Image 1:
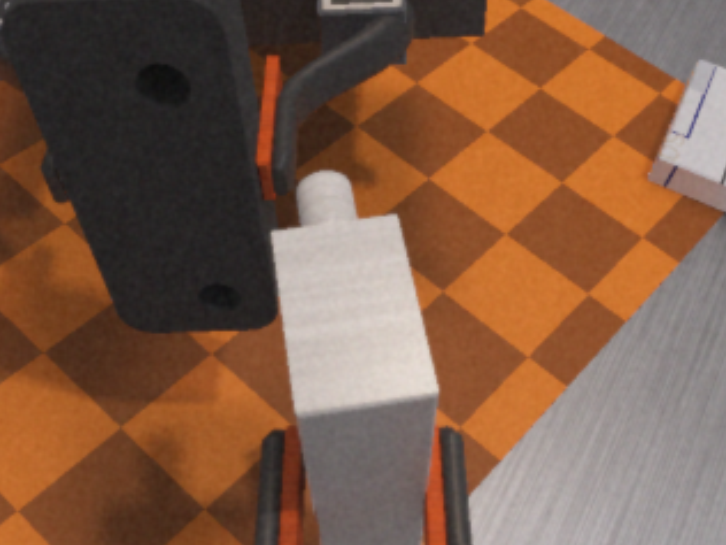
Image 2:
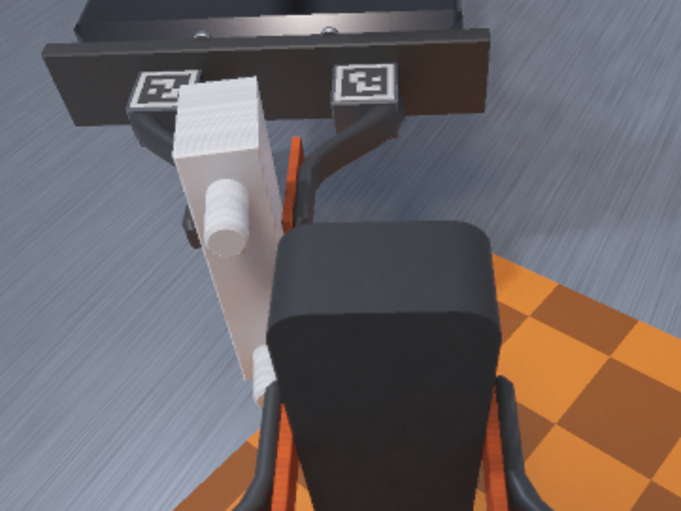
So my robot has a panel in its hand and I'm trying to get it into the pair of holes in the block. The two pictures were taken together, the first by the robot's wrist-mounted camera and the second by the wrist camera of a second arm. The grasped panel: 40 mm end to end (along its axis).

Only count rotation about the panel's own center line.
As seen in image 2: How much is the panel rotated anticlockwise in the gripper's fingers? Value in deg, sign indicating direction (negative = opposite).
0
